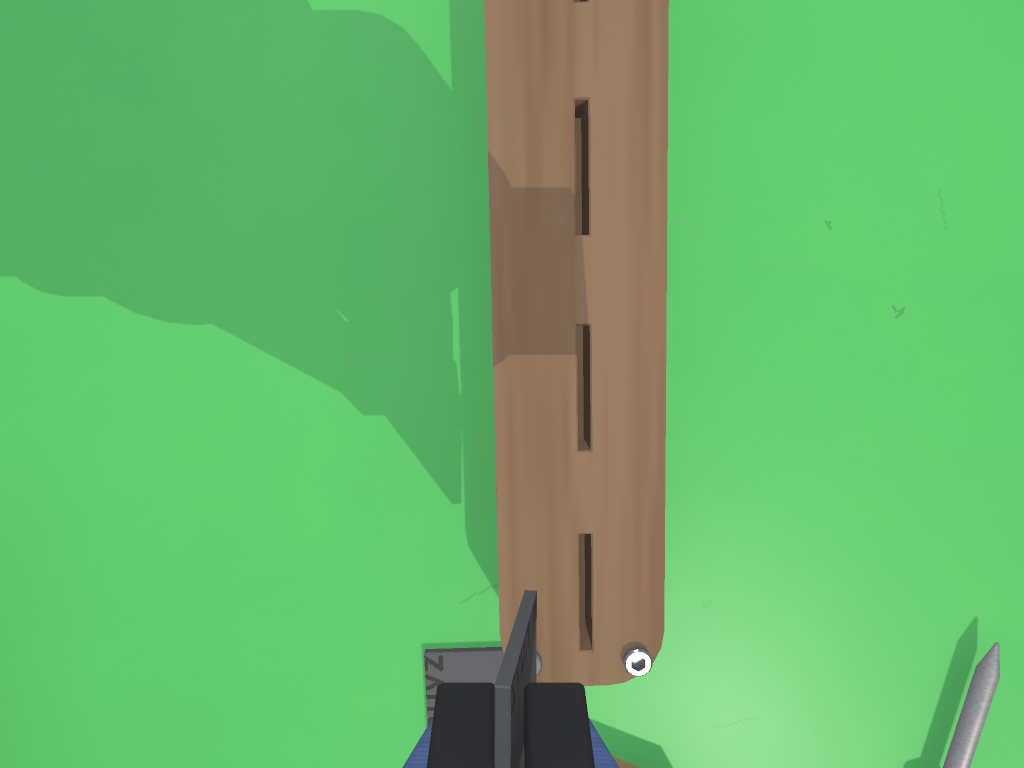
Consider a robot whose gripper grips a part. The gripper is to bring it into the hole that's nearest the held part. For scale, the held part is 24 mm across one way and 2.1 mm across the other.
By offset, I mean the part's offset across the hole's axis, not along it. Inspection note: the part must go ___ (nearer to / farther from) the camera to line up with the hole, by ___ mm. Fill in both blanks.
Nearer to, 1.7 mm

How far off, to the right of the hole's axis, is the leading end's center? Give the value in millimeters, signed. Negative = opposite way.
-11.9

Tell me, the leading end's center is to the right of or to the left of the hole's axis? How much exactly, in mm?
Left, 11.9 mm

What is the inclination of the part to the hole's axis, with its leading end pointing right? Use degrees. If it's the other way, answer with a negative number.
+8

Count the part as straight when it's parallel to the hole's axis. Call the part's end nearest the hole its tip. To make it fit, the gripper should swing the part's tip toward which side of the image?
Left

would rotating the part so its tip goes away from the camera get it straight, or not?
no

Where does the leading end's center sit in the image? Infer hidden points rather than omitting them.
(530, 656)

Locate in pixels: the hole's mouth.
(585, 593)

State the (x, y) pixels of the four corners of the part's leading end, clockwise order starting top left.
(524, 589), (537, 590), (536, 723), (524, 722)

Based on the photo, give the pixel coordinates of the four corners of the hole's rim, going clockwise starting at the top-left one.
(579, 534), (591, 534), (592, 650), (580, 651)

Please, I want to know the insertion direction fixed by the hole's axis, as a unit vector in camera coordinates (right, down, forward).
[0.00, -0.12, 0.99]

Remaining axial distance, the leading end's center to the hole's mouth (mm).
18.1 mm

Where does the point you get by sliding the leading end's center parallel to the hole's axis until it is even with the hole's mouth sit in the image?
(528, 610)
